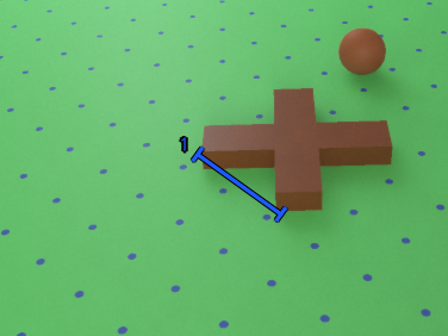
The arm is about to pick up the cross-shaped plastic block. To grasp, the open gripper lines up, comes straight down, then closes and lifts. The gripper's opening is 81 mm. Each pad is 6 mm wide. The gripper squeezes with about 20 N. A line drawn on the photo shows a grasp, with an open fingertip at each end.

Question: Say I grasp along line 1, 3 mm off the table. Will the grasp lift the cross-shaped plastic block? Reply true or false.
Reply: false
